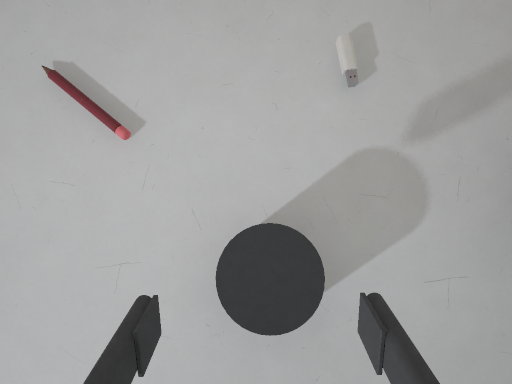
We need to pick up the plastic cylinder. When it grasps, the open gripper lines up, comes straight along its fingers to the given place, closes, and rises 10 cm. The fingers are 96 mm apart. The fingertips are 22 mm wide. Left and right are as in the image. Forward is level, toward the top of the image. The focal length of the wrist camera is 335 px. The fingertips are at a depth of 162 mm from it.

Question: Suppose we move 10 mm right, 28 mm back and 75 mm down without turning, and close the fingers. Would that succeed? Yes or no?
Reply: No

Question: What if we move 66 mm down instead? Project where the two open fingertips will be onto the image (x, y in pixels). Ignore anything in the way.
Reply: (188, 297) and (329, 296)

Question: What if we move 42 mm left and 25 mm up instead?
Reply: (41, 324) and (274, 321)
